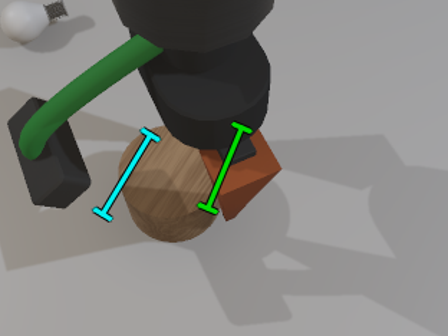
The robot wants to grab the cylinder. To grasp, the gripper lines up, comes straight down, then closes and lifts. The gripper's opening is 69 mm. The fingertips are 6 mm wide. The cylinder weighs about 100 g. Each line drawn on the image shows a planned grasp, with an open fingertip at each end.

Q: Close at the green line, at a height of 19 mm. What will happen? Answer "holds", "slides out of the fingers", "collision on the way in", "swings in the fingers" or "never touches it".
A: collision on the way in
